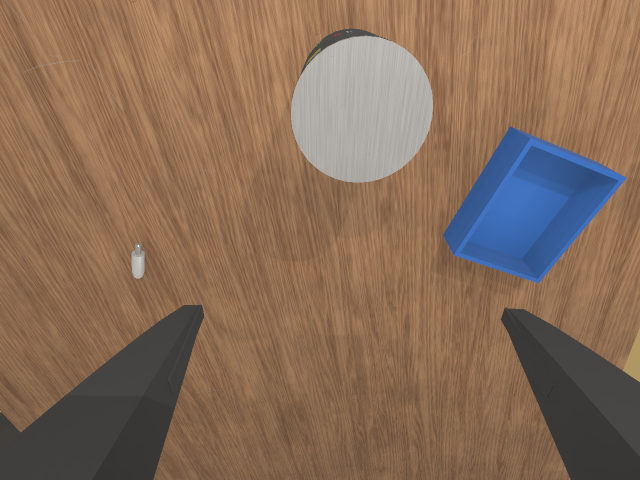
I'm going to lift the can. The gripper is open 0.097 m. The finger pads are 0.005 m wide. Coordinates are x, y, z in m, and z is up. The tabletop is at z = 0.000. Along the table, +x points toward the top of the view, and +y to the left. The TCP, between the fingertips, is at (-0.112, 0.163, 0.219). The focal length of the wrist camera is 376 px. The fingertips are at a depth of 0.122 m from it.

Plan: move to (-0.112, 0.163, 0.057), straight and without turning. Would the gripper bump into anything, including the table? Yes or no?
No

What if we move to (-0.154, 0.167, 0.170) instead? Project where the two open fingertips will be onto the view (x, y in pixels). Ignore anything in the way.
(236, 307) and (432, 309)

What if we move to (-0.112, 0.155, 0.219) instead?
(227, 310) and (527, 313)
